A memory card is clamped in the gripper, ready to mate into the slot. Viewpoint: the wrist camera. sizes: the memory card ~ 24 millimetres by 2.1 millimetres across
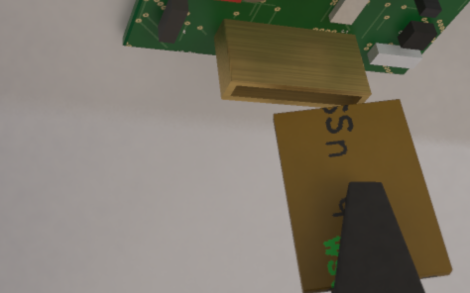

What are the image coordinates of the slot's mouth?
(298, 96)
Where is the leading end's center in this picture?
(336, 108)
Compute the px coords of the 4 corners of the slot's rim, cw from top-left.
(236, 85), (362, 96), (354, 106), (230, 96)
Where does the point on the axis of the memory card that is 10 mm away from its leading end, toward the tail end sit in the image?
(347, 156)
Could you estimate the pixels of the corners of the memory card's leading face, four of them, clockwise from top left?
(272, 113), (399, 98), (397, 104), (272, 118)
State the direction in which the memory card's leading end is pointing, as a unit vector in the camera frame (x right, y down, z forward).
[-0.12, -0.77, 0.63]
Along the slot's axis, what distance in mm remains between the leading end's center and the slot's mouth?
1.7 mm
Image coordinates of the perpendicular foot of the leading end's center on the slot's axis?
(299, 104)
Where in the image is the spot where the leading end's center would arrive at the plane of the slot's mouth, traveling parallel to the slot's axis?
(334, 100)
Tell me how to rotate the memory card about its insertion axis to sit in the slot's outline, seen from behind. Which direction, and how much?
Clockwise, 21 degrees
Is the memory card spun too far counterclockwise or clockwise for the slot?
Counterclockwise
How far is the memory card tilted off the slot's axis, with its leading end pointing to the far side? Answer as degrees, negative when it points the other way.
0
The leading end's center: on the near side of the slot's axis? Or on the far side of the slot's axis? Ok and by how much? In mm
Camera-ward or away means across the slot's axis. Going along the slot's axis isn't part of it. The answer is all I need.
Far side, 4.3 mm
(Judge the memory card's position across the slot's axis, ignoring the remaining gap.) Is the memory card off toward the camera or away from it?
away
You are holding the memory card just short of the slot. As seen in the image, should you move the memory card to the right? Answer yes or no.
No
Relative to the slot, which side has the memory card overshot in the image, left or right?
Right
